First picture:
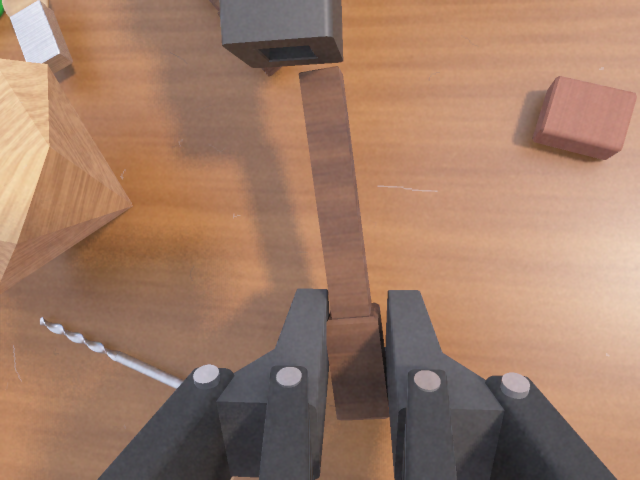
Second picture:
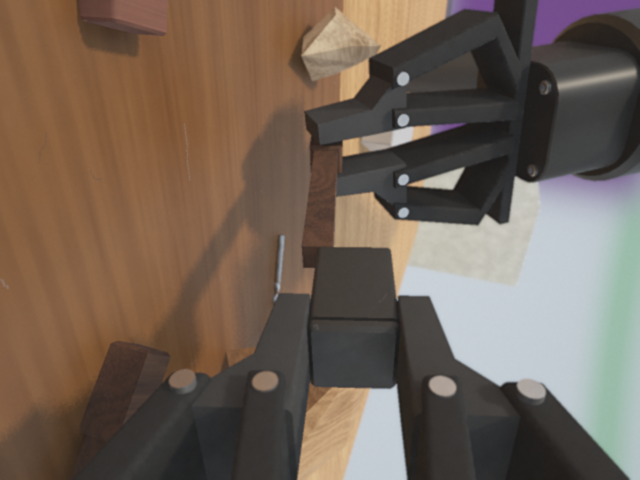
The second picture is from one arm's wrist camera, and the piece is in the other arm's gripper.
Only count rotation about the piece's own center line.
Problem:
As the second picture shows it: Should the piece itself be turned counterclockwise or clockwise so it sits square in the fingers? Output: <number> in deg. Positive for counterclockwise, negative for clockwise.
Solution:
4
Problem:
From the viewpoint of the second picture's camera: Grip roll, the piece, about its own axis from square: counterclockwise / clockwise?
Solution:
clockwise
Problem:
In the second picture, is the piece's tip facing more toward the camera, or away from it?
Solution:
toward
